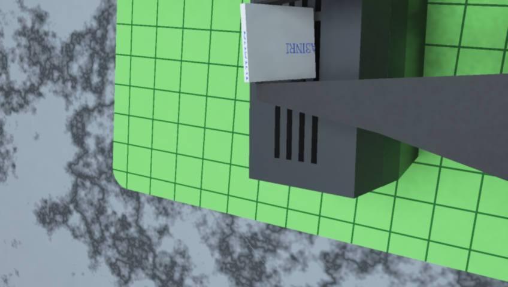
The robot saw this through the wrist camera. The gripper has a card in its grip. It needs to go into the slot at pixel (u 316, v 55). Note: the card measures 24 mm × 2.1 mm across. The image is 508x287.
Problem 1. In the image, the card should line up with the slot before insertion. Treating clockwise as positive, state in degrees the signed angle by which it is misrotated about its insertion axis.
-3°

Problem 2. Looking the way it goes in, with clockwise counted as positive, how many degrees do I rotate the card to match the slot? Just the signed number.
+3

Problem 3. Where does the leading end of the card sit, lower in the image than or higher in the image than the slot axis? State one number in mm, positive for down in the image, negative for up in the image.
-4

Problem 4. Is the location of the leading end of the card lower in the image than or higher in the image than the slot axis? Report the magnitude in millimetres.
higher, 4 mm

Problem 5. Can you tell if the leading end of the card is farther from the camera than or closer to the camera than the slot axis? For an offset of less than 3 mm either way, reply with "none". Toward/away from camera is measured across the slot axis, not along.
none

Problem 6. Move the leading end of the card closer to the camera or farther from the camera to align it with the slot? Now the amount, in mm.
farther, 1 mm

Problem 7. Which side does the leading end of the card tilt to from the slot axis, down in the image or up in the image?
up

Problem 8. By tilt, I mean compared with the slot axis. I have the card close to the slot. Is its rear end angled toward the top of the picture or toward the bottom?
Bottom

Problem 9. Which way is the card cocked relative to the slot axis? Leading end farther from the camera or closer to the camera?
closer

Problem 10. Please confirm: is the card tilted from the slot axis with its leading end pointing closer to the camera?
yes

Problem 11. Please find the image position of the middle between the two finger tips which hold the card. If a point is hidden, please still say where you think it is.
(260, 44)

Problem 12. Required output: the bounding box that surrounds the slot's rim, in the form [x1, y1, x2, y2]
[312, 20, 320, 89]

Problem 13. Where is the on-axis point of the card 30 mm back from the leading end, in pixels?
(249, 43)

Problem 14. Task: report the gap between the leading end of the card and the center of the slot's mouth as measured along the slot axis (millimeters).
4 mm

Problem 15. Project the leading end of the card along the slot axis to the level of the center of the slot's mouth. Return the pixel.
(319, 44)

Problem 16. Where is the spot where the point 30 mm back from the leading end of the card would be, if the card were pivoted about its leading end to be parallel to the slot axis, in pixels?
(259, 39)

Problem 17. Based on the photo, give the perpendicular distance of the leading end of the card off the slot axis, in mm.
4 mm
